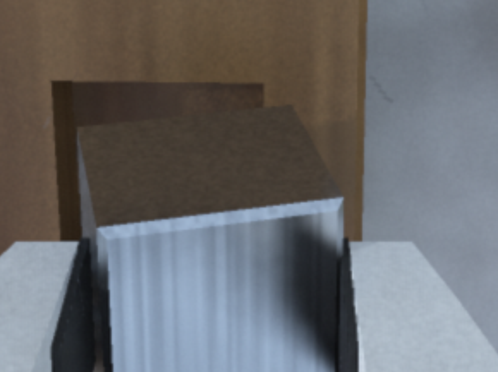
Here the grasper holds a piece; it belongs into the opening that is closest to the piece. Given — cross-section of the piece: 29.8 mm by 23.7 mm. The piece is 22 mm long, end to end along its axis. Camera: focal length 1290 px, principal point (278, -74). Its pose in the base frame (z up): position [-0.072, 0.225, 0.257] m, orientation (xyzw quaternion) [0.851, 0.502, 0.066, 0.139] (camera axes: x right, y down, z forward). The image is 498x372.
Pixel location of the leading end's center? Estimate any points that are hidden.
(187, 230)
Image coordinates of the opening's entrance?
(160, 199)
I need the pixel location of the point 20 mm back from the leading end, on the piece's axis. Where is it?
(221, 336)
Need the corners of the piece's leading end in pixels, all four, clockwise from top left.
(84, 129), (282, 108), (282, 322), (95, 349)
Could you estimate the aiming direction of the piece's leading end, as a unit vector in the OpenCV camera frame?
[-0.23, -0.31, 0.92]
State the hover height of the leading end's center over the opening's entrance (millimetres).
11.0 mm
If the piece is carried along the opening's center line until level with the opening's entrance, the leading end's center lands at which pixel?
(196, 183)
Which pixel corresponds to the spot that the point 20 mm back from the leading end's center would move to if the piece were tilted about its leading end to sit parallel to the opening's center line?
(168, 337)
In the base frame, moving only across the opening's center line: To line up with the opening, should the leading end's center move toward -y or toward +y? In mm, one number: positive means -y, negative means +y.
5.0
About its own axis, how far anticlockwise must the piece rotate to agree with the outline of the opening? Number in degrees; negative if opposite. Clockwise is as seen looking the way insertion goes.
0
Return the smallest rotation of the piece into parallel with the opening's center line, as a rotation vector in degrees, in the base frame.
[13, -8, 0]
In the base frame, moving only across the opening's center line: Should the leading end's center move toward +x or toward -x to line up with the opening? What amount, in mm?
-x, 0.2 mm
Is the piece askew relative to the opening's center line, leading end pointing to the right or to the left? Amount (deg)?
Left, 15°
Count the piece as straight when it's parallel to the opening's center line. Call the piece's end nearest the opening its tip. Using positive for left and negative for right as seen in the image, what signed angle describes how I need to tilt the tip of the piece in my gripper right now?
-15°
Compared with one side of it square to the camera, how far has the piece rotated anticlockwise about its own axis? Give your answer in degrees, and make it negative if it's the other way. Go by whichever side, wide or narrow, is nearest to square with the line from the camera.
-14
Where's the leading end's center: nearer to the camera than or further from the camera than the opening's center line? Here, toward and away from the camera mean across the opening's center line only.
Nearer
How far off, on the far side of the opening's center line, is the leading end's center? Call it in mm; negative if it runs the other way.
-3.1
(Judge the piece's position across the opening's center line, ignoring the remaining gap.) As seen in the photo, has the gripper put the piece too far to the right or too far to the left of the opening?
It has put it too far to the right.
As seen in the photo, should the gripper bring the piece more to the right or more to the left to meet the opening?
It should bring it more to the left.
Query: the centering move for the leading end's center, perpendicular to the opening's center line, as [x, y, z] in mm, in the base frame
[-0.2, -5.0, 0.0]
